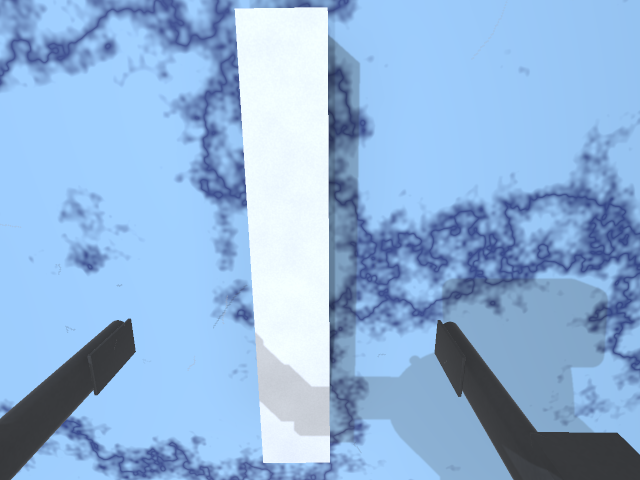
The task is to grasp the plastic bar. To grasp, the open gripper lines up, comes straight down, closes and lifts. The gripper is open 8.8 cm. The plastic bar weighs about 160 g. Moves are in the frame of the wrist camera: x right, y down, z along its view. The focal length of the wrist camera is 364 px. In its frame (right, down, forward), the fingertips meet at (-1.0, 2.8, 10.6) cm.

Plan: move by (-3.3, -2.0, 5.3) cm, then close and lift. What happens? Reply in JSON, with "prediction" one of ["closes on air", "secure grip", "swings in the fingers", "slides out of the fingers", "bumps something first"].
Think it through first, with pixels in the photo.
Open fingertips: (119, 256) and (320, 257)
Their height above the table: 1.8 cm
Way in: a finger hits the plastic bar at (321, 253).
Answer: {"prediction": "bumps something first"}

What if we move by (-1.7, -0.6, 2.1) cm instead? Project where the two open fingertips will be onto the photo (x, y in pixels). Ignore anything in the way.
(114, 302) and (366, 303)

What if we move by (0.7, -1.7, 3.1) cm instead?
(192, 268) and (427, 269)

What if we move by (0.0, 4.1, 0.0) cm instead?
(133, 476) and (435, 477)

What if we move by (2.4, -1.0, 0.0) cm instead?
(214, 301) and (516, 303)

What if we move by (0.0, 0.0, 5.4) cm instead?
(196, 303) and (396, 304)

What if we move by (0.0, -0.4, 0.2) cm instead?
(137, 321) and (433, 322)
